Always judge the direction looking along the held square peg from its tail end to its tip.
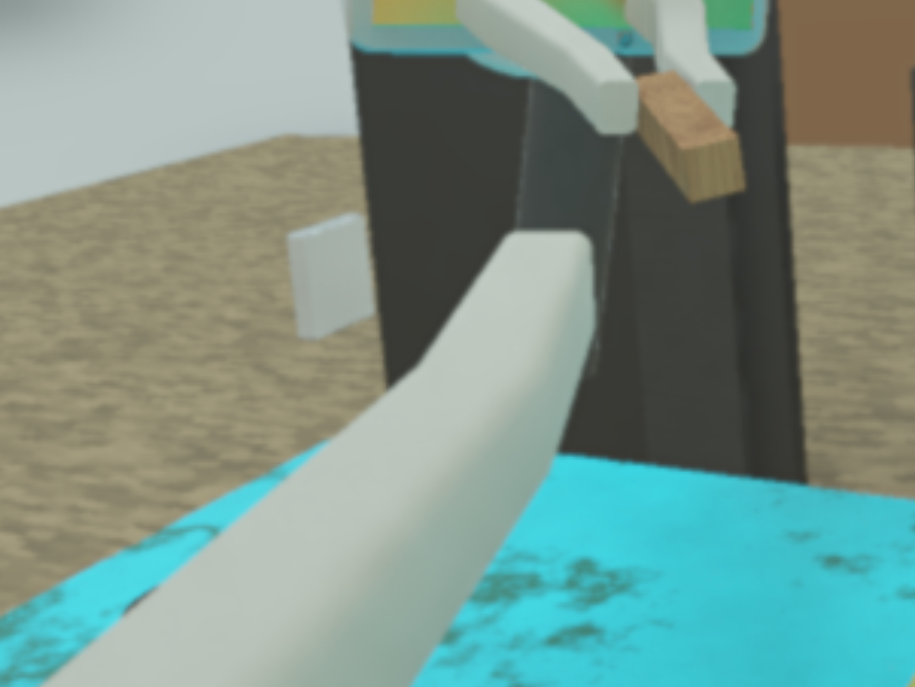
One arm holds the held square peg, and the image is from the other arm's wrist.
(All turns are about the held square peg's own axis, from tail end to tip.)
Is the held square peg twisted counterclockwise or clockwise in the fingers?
clockwise
